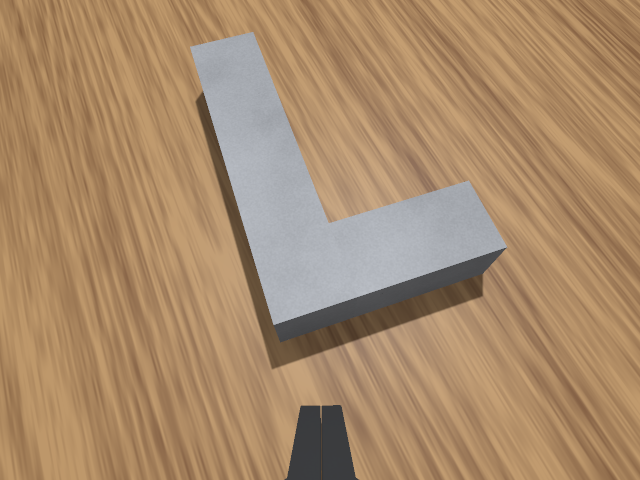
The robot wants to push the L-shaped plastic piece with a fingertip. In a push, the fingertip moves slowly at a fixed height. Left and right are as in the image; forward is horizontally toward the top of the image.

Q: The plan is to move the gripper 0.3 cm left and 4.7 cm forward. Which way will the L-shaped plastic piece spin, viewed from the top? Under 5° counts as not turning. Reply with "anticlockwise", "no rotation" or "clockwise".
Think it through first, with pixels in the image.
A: The push goes from (321, 422) to (311, 274).
In the image, it goes mostly up.
The center of mass is at (305, 193). Projected to the push's height, it's at (306, 199).
The push's line passes through the center of mass.
Pushing up, through the center of mass, slides it with almost no turn.
Answer: no rotation

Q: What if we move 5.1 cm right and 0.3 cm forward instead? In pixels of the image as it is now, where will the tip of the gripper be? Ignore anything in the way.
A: (491, 410)
